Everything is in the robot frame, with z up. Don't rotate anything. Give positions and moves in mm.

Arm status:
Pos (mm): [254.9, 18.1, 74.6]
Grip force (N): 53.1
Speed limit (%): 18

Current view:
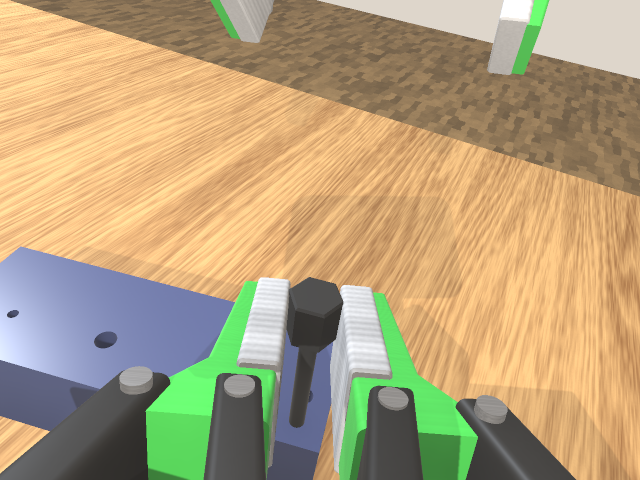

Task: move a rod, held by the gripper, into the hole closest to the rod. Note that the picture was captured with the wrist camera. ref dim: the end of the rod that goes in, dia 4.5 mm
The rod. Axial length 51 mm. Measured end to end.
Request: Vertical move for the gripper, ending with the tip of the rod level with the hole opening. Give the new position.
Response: [254.9, 18.1, 74.4]
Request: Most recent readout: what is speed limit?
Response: 18%
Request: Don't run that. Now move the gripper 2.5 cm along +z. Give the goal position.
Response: [254.9, 18.1, 99.6]
